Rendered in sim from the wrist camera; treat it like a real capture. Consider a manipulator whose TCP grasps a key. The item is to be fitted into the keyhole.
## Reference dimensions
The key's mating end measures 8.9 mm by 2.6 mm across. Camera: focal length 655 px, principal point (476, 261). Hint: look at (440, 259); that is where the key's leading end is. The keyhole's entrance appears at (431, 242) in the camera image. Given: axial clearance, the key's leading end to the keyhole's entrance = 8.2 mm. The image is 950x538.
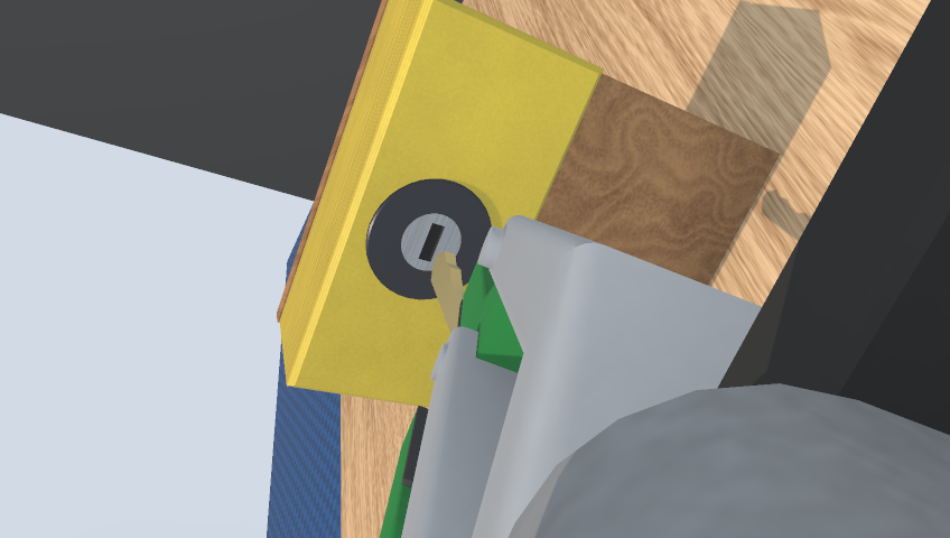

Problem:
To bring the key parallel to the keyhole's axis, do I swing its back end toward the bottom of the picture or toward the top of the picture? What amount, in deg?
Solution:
Up, 7°

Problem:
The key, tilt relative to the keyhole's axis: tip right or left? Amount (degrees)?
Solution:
Right, 3°
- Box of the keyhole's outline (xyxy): [418, 222, 444, 261]
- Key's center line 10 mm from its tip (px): (450, 283)
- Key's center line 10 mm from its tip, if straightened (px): (453, 277)
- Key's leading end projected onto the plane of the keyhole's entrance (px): (431, 245)
